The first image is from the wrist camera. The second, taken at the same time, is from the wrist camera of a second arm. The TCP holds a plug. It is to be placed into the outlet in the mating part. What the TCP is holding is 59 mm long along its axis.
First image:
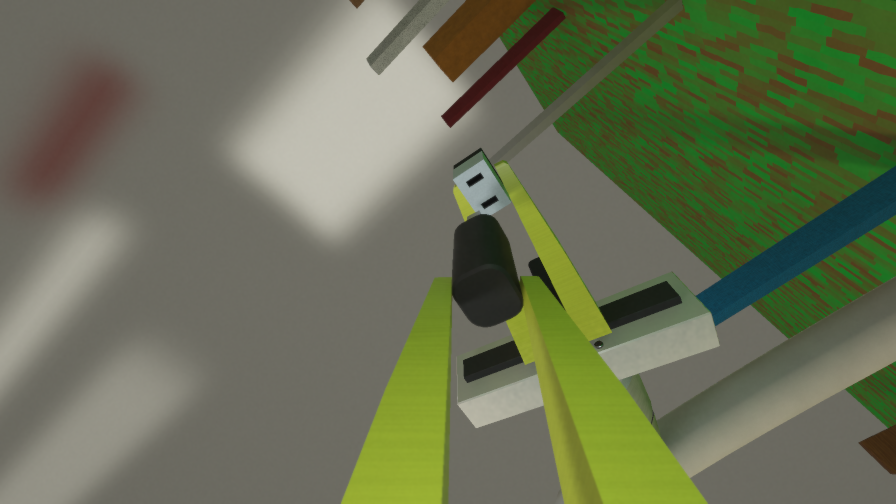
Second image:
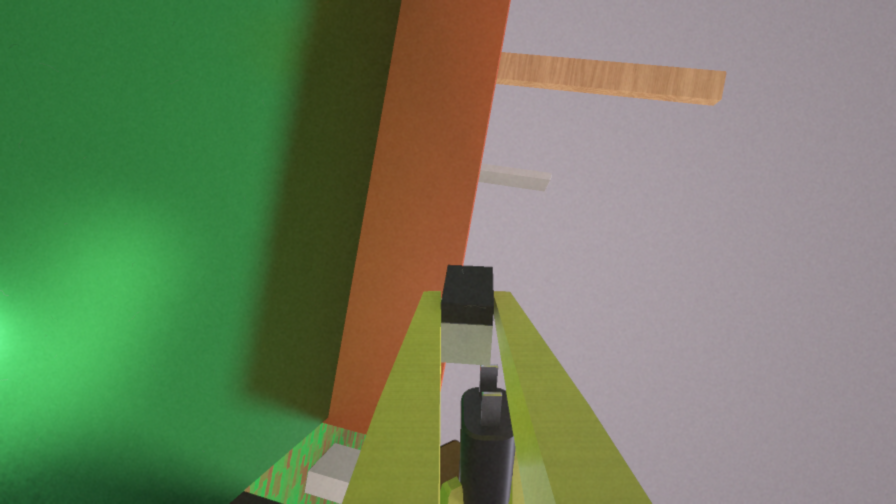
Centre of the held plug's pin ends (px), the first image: (480, 225)
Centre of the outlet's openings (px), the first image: (482, 191)
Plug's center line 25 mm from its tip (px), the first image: (482, 250)
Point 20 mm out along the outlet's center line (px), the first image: (485, 207)
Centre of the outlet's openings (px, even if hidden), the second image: (467, 339)
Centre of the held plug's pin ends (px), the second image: (490, 378)
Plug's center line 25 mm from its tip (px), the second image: (487, 428)
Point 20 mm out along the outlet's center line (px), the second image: (465, 380)
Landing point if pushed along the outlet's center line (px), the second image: (491, 364)
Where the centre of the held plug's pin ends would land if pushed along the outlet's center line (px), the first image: (479, 220)
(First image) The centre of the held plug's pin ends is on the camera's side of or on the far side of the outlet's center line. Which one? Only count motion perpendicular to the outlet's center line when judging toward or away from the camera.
Far side
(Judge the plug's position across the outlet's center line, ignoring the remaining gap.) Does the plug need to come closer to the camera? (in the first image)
Yes.
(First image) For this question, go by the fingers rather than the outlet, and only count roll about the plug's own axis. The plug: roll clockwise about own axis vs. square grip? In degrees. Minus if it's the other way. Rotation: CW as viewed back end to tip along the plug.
-29
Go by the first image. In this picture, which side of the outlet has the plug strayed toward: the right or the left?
It has strayed toward the left.
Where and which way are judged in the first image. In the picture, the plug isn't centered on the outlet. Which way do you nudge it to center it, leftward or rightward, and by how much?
Rightward, 3 mm
